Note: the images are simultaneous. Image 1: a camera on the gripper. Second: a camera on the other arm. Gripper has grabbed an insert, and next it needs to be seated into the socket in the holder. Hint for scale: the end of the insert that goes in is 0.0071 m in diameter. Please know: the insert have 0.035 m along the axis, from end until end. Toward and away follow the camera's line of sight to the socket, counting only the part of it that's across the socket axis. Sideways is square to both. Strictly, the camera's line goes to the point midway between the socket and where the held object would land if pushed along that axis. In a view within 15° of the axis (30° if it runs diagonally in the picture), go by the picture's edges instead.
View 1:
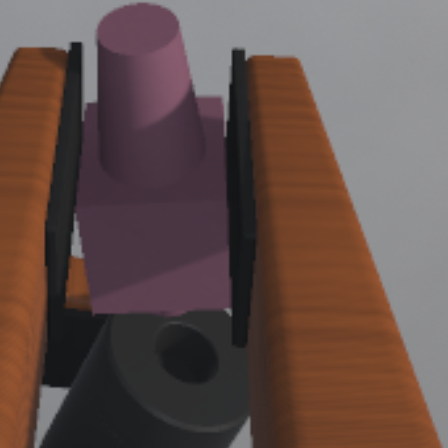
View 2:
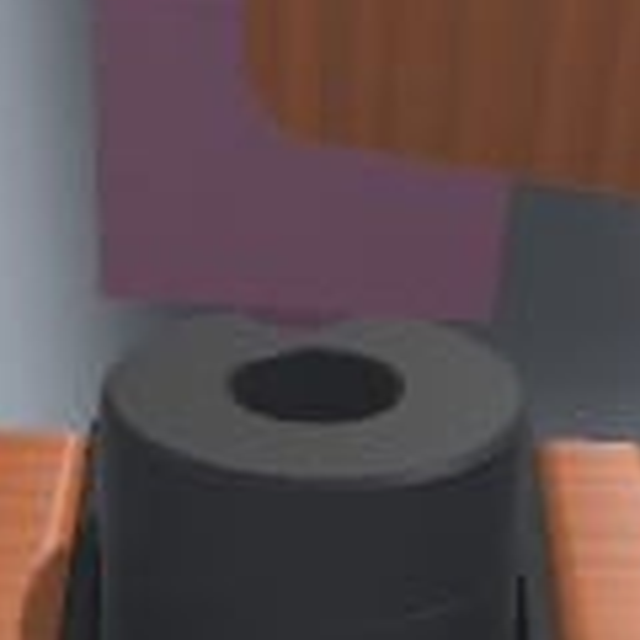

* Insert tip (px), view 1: (169,290)
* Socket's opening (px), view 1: (186,352)
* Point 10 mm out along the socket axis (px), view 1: (222,291)
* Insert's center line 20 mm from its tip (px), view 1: (152,149)
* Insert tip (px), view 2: (298,264)
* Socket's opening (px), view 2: (314,384)
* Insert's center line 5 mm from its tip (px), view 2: (304,177)
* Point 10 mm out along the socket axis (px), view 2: (321,161)
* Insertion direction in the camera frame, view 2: [-0.03, 0.95, 0.31]
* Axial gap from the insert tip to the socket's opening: 7.4 mm
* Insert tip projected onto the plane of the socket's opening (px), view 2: (294,434)
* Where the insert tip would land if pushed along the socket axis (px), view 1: (143,335)

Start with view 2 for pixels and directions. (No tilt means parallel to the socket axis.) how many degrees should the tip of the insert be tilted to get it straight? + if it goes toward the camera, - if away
+26°

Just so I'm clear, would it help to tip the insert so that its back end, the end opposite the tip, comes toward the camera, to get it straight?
No

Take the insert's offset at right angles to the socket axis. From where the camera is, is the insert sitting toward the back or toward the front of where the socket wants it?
front

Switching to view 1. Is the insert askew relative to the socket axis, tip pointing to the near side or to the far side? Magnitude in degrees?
13° to the far side

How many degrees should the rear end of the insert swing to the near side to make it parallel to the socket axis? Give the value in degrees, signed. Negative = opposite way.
-13
